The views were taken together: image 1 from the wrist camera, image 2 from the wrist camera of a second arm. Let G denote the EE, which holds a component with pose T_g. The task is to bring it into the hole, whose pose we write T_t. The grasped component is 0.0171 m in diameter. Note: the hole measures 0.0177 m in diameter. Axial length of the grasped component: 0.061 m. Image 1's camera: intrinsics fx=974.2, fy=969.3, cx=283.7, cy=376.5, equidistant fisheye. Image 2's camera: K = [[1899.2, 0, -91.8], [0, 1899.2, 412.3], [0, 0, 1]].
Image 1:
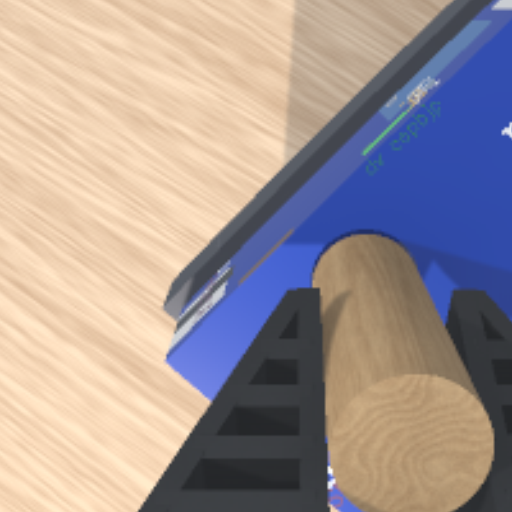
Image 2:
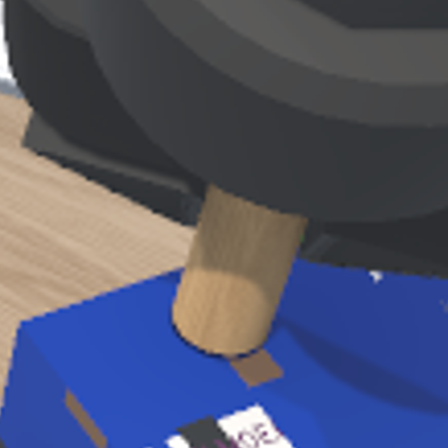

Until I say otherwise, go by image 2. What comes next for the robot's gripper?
It's lined up and straight, so push it straight in.
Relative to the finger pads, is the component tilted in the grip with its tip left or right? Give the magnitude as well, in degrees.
0°
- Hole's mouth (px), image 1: [365, 281]
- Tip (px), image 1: [365, 285]
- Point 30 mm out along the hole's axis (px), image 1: [382, 343]
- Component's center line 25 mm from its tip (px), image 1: [380, 335]
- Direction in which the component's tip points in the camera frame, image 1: [0.00, -0.37, 0.93]
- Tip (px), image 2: [220, 318]
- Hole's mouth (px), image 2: [219, 322]
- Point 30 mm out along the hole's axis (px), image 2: [260, 197]
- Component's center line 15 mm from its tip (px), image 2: [240, 257]
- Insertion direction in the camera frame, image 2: [-0.10, 0.65, 0.76]
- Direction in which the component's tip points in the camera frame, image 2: [-0.10, 0.65, 0.76]
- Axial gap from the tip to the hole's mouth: 1 mm
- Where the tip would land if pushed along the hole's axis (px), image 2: [218, 323]
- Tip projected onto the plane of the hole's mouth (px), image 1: [365, 283]
